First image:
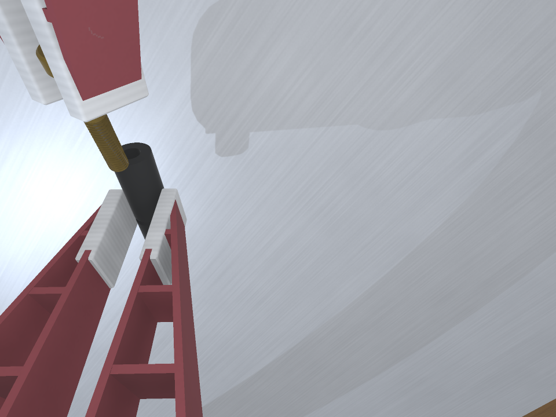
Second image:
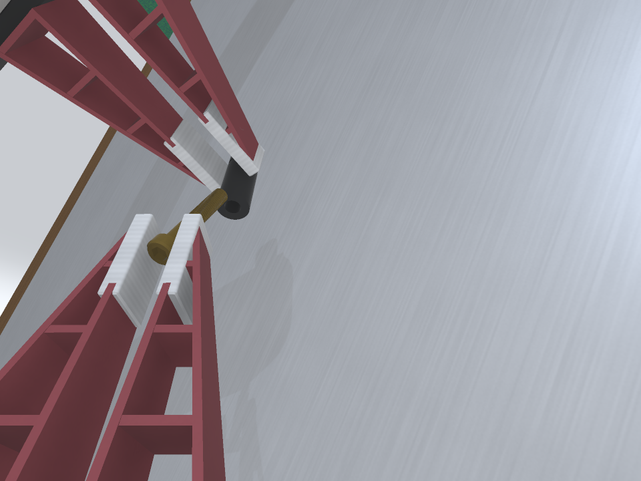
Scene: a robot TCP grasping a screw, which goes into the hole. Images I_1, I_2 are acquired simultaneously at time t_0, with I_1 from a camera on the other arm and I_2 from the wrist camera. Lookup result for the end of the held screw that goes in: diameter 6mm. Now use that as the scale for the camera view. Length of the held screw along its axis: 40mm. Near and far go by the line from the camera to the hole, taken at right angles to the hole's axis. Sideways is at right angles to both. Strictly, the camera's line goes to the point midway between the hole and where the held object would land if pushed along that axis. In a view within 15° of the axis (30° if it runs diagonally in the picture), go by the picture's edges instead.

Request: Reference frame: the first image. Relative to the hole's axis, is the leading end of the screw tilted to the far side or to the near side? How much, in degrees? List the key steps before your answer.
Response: Leading end at (119, 164)
10 mm back along its center line: (108, 143)
If it were straight, that would be at (107, 136)
The difference has a component of 5.1 px to the near side
At about 1.74 px/mm, that's 5.1 / 1.74 = 2.9 mm
Its tail end leans asin(2.9 / 10) = 17° that way, so its leading end points to the far side
So: far side, 17°
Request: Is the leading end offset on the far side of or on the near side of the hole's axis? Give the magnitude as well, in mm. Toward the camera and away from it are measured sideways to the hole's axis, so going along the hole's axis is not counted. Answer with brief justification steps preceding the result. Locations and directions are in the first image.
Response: The first image: leading end at (119, 164), hole at (130, 153)
The second image: leading end at (220, 195), hole at (232, 206)
Let g be the gap along the axis, d the offset away from the first image's camera, and s the offset to the right in the first image
s ≈ -4.4 mm
In the first image it looks -2.3 mm out along the axis: 0.86 g + 0.51 d + 0.01 s = -2.3
In the second image it looks -5.4 mm across the axis (right is positive): 0.99 d - 0.12 s = -5.4
Solving: g = 0.9 mm, d = -6.0 mm
So: near side, 6.0 mm
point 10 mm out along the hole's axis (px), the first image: (119, 126)
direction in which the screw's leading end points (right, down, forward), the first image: [-0.11, 0.50, 0.86]
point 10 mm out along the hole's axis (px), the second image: (228, 223)
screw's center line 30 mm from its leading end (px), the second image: (177, 237)
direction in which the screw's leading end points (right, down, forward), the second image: [0.25, -0.54, 0.80]
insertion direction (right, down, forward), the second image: [0.00, -0.69, 0.72]
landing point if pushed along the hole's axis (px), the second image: (221, 193)
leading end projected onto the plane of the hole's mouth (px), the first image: (120, 167)
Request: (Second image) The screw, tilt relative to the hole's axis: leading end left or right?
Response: right
